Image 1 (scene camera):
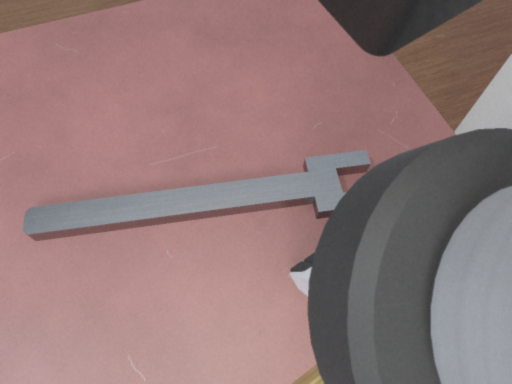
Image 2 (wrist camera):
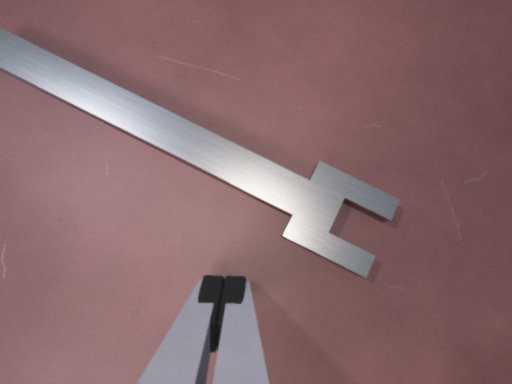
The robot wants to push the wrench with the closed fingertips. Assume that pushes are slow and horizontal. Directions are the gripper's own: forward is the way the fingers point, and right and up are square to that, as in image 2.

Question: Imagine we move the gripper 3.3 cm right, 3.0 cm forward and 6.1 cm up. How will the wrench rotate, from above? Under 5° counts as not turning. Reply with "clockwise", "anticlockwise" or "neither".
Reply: anticlockwise

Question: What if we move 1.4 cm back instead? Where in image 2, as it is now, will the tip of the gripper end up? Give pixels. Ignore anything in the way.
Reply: (220, 311)

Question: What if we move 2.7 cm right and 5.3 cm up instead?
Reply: (302, 153)

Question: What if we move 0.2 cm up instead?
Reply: (224, 282)

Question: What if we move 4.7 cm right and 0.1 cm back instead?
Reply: (347, 292)
